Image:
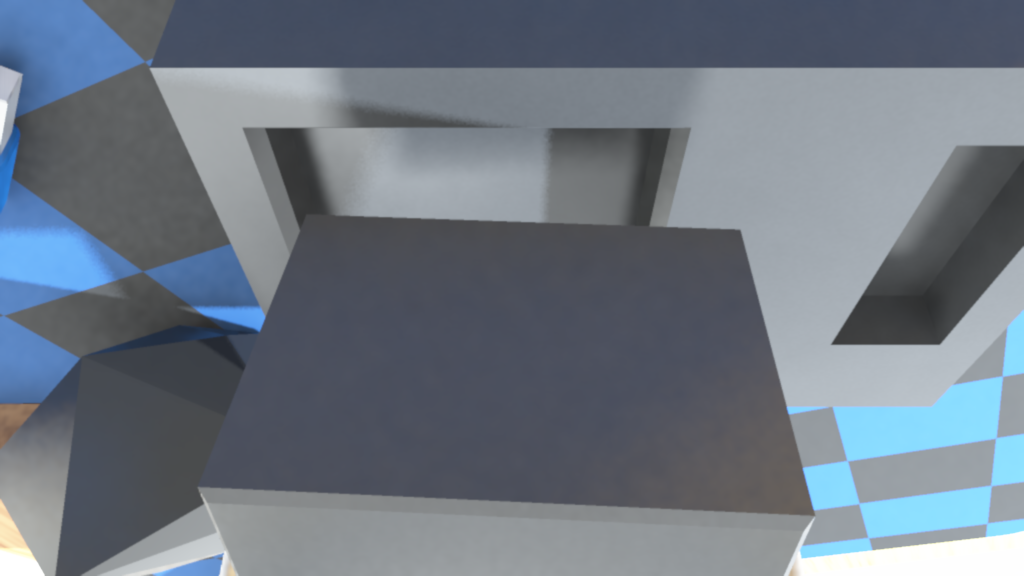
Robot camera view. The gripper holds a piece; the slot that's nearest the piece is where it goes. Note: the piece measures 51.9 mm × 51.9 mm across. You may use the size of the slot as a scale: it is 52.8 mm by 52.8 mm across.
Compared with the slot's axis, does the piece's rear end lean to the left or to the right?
left

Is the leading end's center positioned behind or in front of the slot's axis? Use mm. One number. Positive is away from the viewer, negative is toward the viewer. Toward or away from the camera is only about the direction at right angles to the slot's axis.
-0.5

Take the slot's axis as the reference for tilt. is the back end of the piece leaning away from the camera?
no

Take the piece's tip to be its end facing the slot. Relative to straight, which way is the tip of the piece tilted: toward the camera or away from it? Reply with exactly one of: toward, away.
away

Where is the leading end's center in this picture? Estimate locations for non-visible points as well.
(519, 364)

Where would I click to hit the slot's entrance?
(475, 261)

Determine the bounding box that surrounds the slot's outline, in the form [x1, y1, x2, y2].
[262, 139, 672, 348]

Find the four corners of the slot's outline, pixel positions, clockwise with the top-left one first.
(262, 139), (672, 139), (625, 348), (335, 348)

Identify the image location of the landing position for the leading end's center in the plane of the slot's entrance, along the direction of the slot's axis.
(518, 260)
